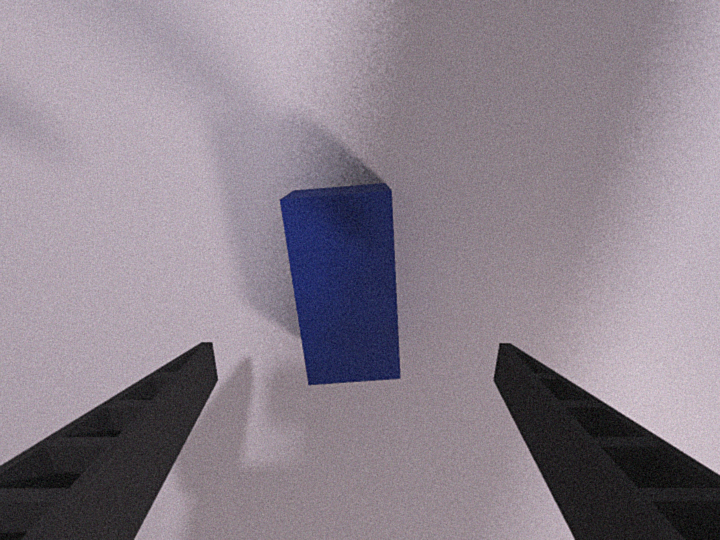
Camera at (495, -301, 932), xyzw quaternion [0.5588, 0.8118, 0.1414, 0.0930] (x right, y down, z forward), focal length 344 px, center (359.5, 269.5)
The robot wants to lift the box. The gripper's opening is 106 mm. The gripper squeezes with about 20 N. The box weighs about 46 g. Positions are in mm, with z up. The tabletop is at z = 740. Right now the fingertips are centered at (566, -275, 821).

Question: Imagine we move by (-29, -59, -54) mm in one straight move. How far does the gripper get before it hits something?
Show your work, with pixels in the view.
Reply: Path of the gripper's tip: (356, 361) to (262, 209)
Height above the table: 81 mm to 28 mm
After 73 mm, a finger hits the box at (387, 245).
Answer: About 73 mm

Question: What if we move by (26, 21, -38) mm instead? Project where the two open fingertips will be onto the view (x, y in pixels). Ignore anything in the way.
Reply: (272, 370) and (478, 371)

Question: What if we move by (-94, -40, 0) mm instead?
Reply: (150, 45) and (531, 49)
